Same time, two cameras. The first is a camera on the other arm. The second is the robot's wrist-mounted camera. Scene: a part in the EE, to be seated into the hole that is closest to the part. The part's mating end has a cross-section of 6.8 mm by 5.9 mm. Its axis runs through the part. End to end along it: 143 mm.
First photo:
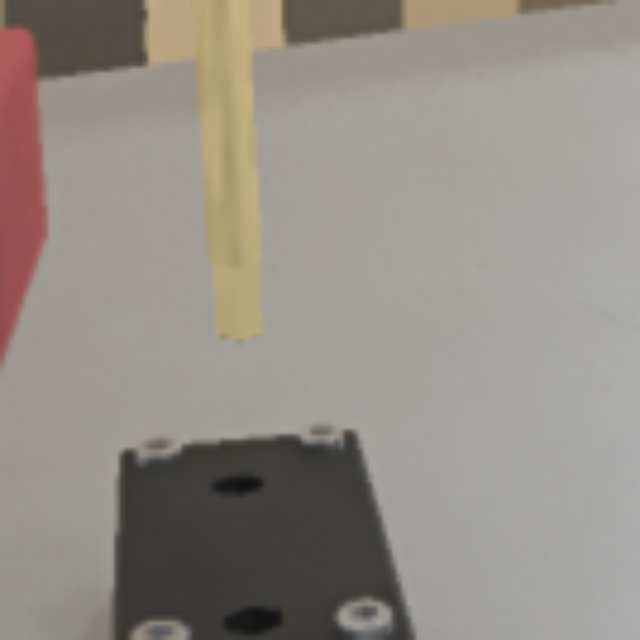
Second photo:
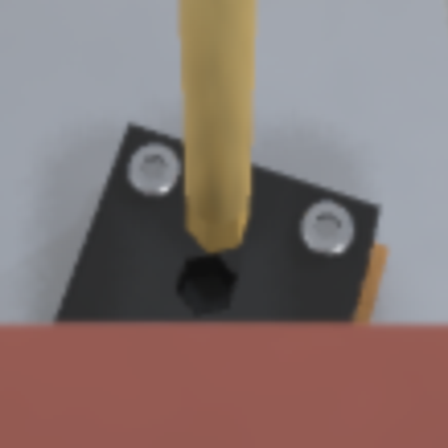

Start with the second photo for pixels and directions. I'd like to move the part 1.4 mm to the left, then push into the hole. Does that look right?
Yes. It's already straight, so go ahead.
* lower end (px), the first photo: [239, 333]
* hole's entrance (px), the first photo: [237, 482]
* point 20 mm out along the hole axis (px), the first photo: [229, 338]
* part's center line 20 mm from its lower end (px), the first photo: [230, 183]
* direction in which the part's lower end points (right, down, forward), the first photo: [0.04, 0.98, 0.20]
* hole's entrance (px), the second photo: [206, 282]
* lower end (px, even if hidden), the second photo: [217, 223]
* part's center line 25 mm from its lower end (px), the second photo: [217, 137]
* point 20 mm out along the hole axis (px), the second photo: [205, 224]
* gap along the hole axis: 20.5 mm
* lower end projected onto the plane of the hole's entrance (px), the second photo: [217, 283]
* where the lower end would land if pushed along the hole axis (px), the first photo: [248, 481]
